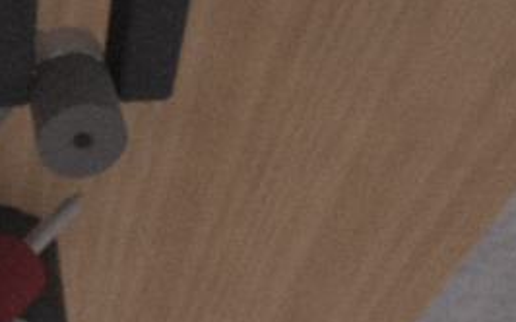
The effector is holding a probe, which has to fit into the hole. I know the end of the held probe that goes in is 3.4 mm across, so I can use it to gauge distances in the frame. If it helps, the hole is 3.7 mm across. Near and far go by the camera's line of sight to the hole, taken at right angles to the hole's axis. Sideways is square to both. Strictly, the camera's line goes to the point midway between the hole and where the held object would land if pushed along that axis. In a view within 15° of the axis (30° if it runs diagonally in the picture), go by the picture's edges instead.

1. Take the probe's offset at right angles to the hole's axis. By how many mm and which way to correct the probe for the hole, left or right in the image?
2 mm right

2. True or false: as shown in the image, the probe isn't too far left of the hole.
False

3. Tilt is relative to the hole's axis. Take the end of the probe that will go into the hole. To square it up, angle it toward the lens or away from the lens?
Toward the lens

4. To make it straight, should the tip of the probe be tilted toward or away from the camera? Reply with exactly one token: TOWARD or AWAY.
TOWARD

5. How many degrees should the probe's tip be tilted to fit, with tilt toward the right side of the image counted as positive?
-30°

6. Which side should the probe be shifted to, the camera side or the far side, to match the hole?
The camera side, 3 mm.
